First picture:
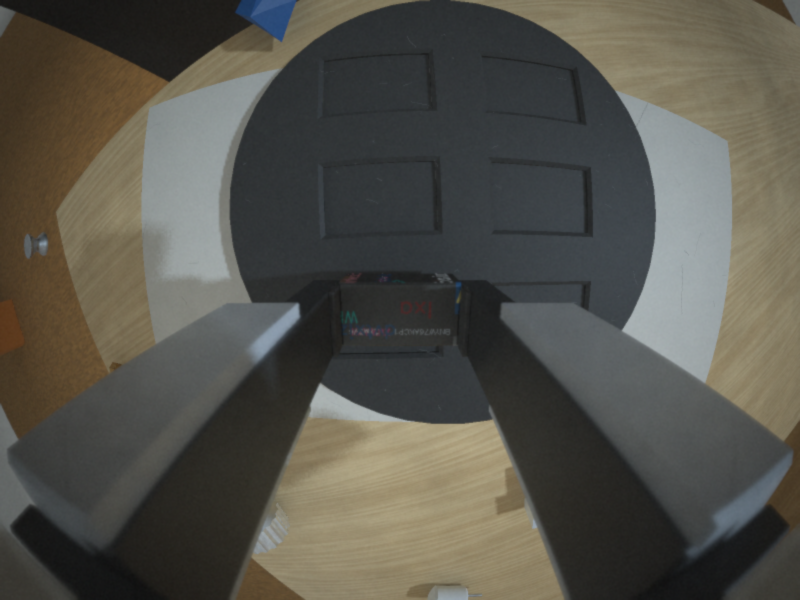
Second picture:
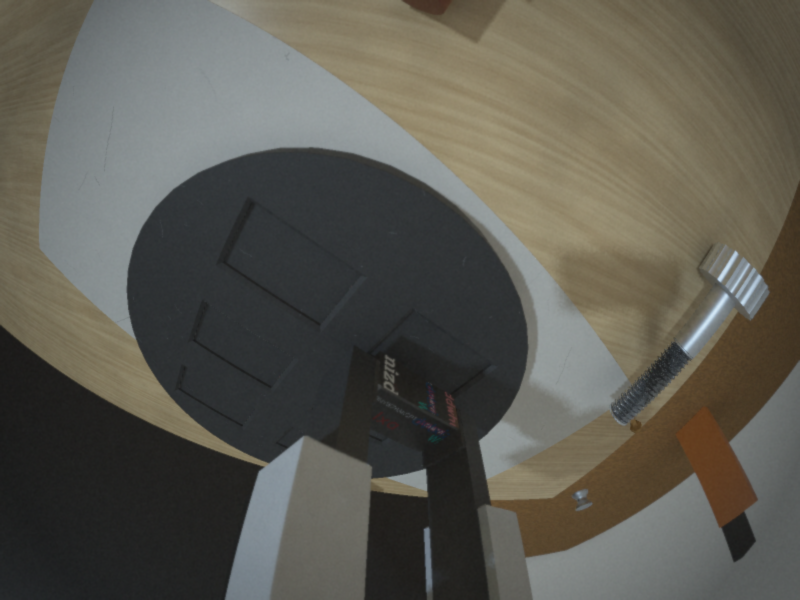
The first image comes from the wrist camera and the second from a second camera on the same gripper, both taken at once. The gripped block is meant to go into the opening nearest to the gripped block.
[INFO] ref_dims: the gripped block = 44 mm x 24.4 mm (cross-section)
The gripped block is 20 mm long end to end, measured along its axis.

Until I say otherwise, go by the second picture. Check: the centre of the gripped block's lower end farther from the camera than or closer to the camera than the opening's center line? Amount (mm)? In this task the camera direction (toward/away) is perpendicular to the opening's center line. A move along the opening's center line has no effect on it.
Farther, 4.2 mm
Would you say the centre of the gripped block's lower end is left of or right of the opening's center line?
Left
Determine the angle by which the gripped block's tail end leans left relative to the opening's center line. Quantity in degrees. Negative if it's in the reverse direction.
-1
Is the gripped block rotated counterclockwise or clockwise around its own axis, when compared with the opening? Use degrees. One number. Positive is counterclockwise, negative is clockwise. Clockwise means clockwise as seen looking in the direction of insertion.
-2
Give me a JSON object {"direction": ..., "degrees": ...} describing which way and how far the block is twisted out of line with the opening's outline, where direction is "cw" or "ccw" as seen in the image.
{"direction": "cw", "degrees": 2}
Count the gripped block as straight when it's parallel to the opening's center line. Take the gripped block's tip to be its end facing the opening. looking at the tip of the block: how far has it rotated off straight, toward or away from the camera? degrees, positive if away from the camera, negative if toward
+2°
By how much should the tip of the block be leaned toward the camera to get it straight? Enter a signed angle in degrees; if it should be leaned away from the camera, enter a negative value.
2°
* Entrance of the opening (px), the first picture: (384, 323)
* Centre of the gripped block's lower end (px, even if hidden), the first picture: (399, 301)
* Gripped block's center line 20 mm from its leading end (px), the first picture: (399, 315)
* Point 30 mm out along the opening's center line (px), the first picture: (379, 346)
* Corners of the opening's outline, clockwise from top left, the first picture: (328, 291), (439, 288), (439, 353), (334, 355)
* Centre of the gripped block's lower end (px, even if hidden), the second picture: (401, 389)
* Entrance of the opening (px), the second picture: (432, 363)
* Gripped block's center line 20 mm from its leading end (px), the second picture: (401, 423)
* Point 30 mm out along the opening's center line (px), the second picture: (436, 414)
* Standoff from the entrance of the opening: 11.9 mm
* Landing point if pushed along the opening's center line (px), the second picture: (401, 370)
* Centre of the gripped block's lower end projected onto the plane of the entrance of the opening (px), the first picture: (400, 295)
